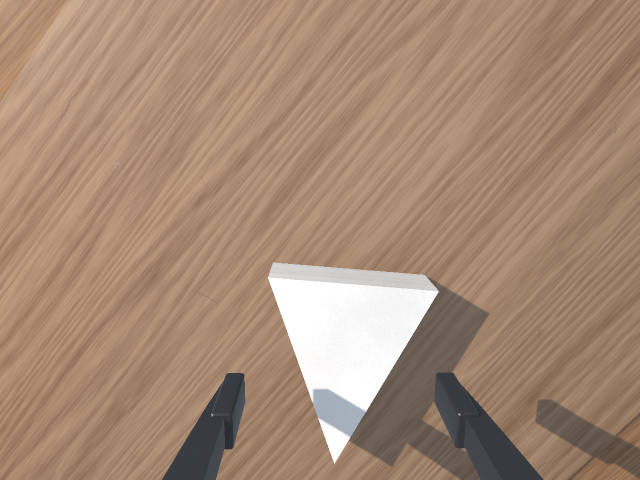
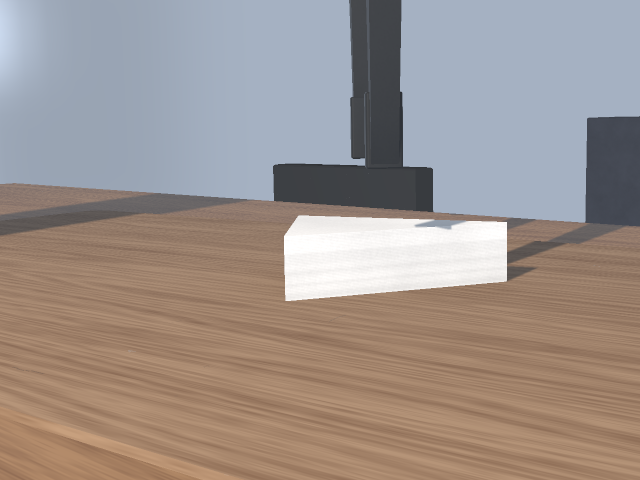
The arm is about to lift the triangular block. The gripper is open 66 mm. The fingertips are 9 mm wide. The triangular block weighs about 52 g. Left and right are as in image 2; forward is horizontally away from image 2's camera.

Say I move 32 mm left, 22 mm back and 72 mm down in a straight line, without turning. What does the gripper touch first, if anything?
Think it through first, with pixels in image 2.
Path of the gripper's tip: (374, 162) to (288, 374)
Height above the table: 45 mm to -27 mm
After 27 mm, a finger hits the triangular block at (328, 217).
Answer: The triangular block
